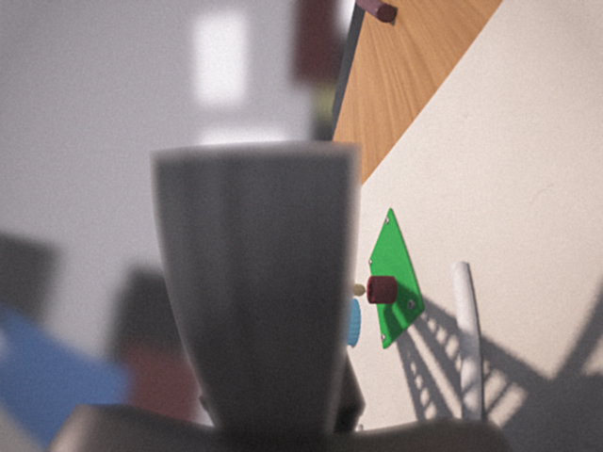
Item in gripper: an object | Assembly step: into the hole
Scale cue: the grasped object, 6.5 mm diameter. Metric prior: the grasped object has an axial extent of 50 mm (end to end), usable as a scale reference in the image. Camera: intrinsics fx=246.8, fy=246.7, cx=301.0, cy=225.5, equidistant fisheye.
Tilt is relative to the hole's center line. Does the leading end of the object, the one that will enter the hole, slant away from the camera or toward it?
away
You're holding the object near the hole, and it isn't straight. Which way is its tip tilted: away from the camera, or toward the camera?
away
